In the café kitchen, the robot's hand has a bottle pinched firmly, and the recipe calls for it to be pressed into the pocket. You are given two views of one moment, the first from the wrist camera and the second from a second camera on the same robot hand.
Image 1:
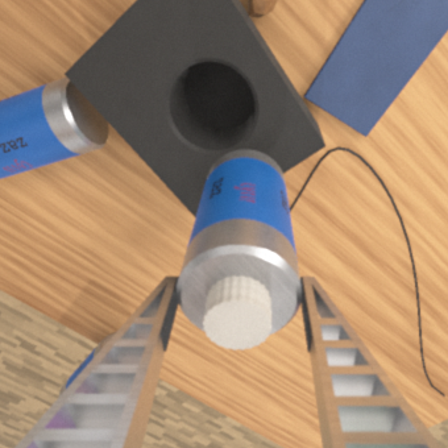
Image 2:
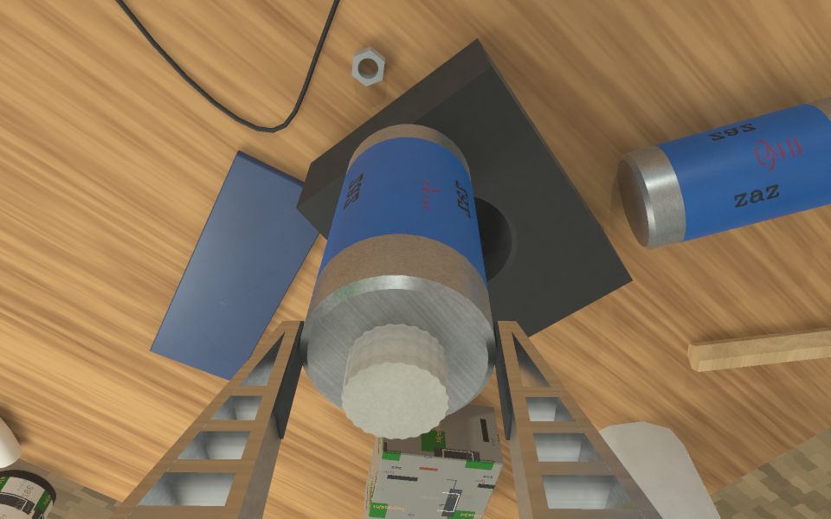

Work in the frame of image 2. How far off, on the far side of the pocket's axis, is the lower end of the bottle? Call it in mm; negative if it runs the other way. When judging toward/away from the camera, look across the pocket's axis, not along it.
-39.5
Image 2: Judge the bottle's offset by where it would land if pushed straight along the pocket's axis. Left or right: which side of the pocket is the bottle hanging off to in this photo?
left
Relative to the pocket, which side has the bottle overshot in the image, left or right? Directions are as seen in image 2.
Left
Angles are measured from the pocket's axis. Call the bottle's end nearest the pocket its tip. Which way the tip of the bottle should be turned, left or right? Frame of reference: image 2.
It should be turned to the left.
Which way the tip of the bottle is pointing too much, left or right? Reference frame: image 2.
It points too much to the right.
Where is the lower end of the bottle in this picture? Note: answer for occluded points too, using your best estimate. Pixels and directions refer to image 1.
(245, 186)
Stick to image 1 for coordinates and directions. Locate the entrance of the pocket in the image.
(211, 109)
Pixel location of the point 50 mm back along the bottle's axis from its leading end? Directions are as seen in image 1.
(243, 233)
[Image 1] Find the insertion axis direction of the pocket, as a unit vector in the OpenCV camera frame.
[0.05, -0.54, 0.84]
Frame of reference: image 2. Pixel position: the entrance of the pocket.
(455, 248)
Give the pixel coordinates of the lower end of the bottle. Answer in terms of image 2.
(408, 181)
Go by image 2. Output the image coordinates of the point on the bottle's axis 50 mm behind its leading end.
(404, 256)
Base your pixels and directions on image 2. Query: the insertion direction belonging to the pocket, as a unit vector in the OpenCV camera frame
[-0.02, -0.54, 0.84]
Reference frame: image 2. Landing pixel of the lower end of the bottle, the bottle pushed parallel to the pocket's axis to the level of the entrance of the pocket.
(408, 164)
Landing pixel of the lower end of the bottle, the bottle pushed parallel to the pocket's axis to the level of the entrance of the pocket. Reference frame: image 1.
(247, 175)
